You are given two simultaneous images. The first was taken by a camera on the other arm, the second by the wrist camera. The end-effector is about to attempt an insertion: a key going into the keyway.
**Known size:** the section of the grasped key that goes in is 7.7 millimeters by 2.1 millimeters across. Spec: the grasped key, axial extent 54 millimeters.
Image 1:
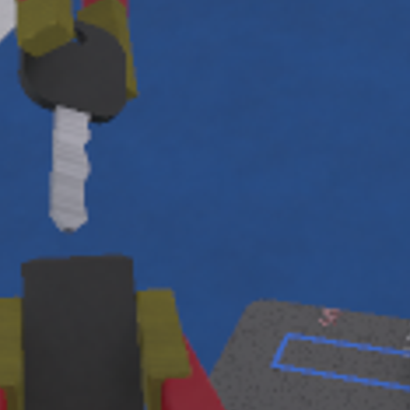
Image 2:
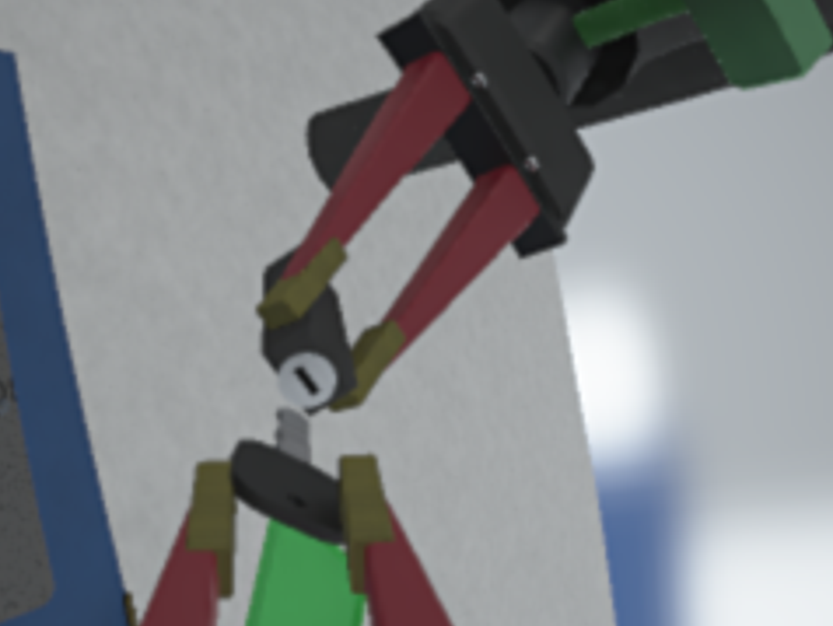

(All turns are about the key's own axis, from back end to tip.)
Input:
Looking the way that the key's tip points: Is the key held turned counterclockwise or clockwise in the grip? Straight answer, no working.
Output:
Clockwise
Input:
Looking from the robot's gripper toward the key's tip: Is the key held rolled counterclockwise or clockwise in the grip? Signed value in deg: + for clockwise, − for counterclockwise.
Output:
30
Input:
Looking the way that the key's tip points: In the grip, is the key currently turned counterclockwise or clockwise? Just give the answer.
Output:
Clockwise
